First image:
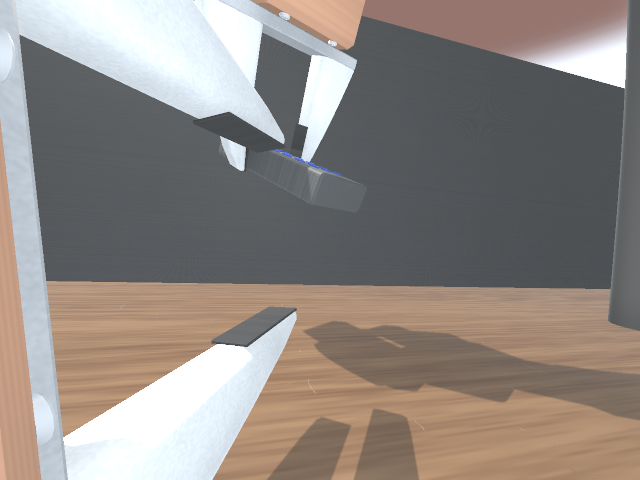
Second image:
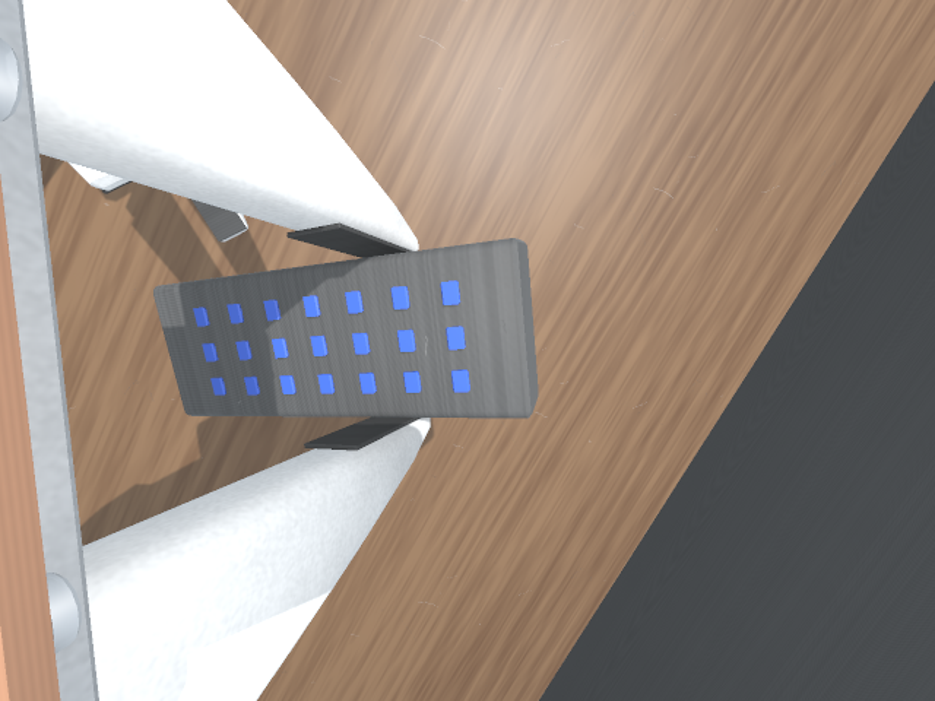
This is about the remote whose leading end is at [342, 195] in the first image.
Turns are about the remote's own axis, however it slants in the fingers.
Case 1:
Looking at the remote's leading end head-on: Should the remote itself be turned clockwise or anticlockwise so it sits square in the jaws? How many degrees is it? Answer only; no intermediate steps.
9 degrees anticlockwise
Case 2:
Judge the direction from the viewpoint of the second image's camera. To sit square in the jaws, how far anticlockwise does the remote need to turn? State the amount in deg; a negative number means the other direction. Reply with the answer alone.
-9
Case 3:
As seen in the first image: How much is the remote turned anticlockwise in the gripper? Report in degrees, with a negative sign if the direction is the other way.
-9
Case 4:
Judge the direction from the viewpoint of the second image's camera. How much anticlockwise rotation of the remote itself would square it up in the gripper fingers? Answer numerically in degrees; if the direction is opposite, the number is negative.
-9
